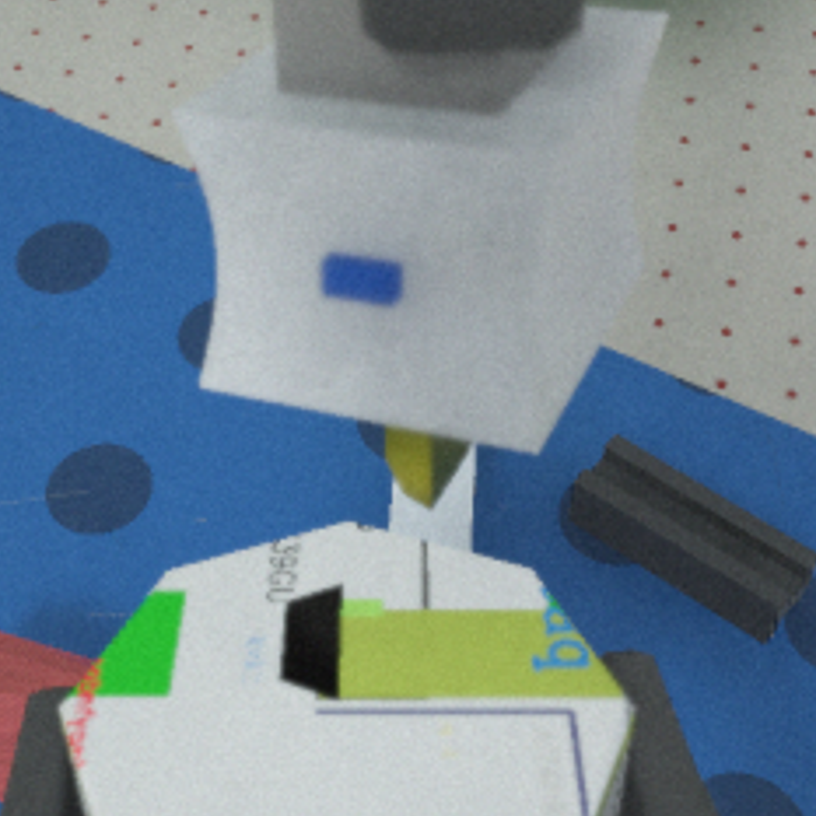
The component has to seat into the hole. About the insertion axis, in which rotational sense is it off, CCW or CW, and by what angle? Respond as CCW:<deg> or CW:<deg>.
CW:21.7
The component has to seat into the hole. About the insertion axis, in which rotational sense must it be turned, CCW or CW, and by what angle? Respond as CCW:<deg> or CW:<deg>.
CCW:21.7
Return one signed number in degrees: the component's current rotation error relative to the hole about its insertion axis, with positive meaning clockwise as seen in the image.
21.7
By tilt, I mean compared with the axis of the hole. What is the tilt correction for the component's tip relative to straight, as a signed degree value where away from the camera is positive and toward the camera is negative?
+4.6°
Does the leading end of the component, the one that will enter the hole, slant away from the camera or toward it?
toward
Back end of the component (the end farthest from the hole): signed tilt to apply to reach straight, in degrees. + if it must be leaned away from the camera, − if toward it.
-4.6°
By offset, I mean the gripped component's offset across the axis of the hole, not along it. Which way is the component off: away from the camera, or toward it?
toward
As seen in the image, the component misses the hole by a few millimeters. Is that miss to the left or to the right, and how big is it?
To the right, 10.4 mm
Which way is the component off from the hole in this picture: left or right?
right
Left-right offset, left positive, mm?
-10.4 mm
